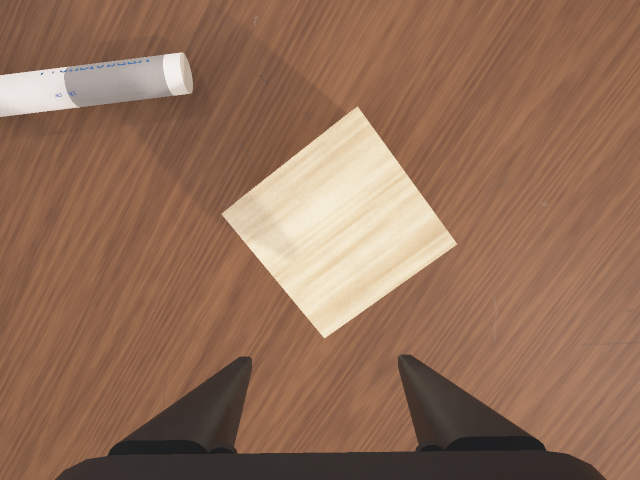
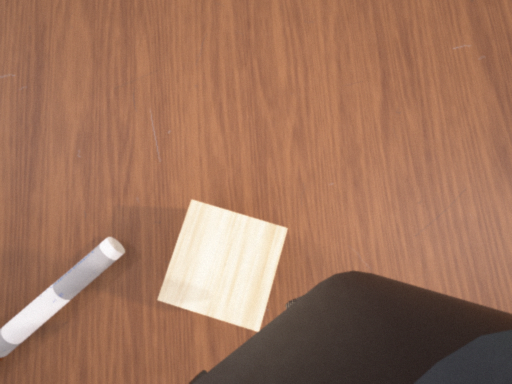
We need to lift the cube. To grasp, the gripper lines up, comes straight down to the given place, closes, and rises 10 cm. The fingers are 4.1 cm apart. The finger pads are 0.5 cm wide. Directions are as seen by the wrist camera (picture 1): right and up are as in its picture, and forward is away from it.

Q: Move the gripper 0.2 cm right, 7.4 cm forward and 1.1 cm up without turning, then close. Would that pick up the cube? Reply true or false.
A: false

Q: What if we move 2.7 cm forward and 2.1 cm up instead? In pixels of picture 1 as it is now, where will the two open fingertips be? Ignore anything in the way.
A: (263, 280) and (384, 279)

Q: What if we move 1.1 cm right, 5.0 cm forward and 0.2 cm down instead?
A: (299, 333) and (404, 332)

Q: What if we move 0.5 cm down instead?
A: (252, 379) and (398, 377)

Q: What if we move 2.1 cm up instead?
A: (252, 287) and (398, 285)

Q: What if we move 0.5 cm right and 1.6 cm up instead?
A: (268, 308) and (414, 306)

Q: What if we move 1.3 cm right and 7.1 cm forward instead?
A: (305, 319) and (400, 318)

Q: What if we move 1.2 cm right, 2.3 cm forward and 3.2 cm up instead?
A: (299, 248) and (423, 247)

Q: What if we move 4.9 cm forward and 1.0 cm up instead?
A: (270, 303) and (376, 302)
